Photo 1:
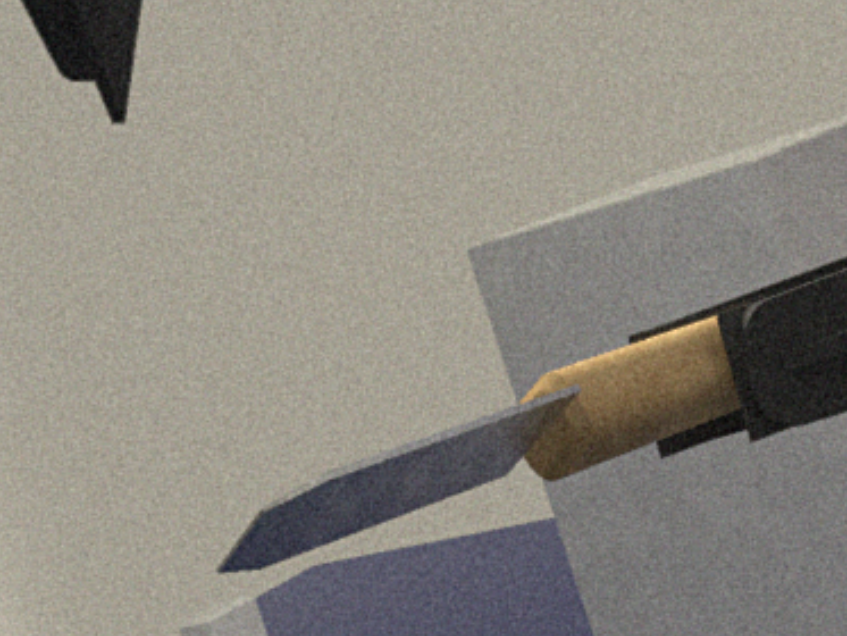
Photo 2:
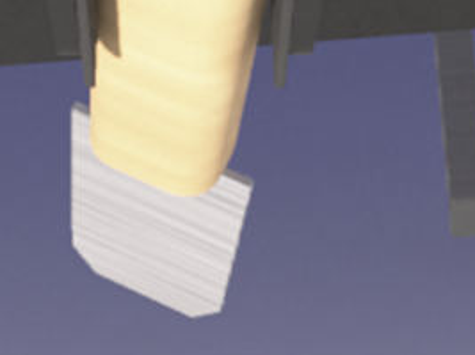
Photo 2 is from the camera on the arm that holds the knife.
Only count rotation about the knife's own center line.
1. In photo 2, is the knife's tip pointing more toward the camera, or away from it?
away
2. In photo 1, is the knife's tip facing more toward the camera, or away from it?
toward
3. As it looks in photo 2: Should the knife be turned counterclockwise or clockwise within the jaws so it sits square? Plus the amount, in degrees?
25 degrees counterclockwise
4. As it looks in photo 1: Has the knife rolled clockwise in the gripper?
no
